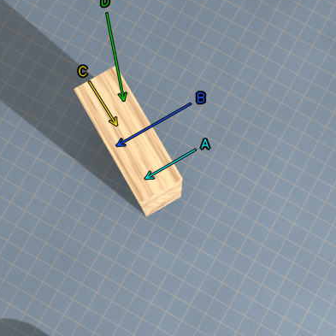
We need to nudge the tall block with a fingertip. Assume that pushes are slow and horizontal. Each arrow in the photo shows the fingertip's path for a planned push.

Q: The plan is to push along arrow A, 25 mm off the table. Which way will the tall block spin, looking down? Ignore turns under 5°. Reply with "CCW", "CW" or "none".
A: CW
